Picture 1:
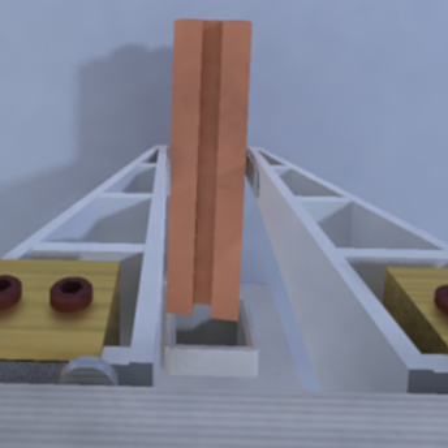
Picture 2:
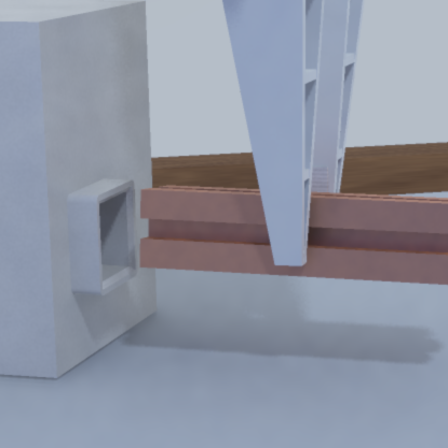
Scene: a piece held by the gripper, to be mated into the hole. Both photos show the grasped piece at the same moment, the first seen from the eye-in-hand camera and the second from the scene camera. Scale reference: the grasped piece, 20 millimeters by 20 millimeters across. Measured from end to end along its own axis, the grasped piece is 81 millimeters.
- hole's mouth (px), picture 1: [209, 318]
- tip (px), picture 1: [203, 295]
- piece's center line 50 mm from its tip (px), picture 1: [210, 130]
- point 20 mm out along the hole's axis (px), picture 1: [211, 256]
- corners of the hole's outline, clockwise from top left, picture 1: [175, 297], [238, 299], [248, 343], [176, 341]
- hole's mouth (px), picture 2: [117, 236]
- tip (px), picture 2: [154, 225]
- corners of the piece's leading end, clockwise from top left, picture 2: [140, 189], [168, 185], [167, 259], [139, 267]
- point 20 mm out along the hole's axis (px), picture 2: [190, 239]
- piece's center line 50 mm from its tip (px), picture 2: [340, 235]
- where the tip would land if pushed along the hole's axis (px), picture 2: [120, 224]
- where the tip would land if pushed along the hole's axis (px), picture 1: [202, 325]
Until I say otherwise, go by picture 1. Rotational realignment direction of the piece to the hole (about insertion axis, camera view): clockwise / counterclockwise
counterclockwise
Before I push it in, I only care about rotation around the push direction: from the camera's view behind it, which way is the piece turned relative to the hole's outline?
Clockwise
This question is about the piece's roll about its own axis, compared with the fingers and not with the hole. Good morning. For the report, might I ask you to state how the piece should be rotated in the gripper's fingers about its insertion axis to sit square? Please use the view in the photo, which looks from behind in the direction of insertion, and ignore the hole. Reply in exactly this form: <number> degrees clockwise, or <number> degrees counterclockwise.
7 degrees counterclockwise
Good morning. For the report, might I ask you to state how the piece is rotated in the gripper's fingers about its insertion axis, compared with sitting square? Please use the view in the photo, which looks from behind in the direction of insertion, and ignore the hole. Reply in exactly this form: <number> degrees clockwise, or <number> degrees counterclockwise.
7 degrees clockwise
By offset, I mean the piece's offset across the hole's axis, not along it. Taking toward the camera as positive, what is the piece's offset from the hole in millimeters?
3 mm
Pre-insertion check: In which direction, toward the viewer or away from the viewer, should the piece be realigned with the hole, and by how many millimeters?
Away from the viewer, 3 mm
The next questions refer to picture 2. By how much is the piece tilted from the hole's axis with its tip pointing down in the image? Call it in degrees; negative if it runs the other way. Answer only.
0
